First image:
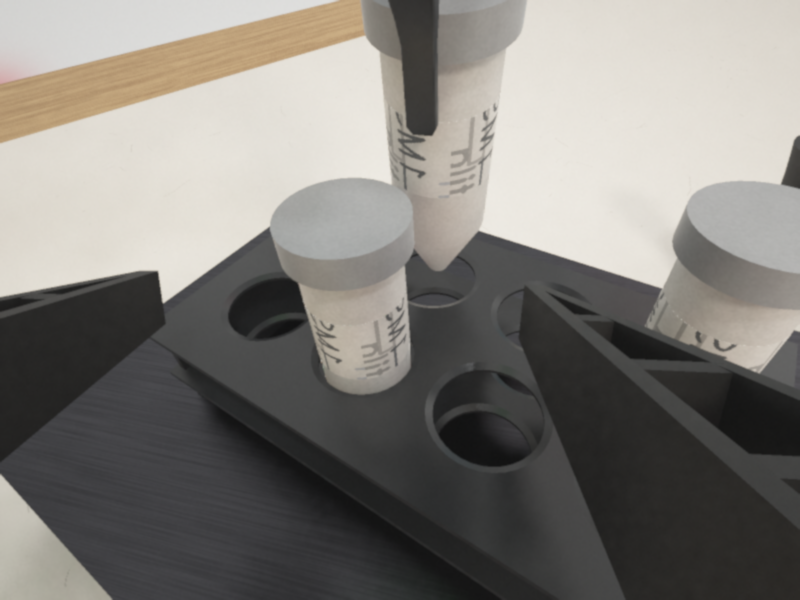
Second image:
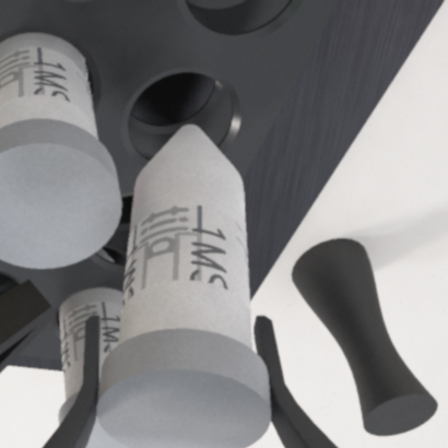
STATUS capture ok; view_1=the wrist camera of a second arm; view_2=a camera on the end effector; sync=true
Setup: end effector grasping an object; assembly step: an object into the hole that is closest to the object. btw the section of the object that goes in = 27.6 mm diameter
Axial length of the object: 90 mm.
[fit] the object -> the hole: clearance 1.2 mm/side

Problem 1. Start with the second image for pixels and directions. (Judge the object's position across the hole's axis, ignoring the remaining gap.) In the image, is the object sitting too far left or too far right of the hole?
Right

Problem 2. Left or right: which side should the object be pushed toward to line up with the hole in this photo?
left

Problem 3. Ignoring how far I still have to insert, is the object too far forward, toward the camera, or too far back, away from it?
It's too far back.

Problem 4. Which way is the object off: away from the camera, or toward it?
away

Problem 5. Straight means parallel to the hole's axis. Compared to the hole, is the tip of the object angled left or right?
Right.

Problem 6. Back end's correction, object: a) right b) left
a

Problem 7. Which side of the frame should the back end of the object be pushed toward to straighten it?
Right
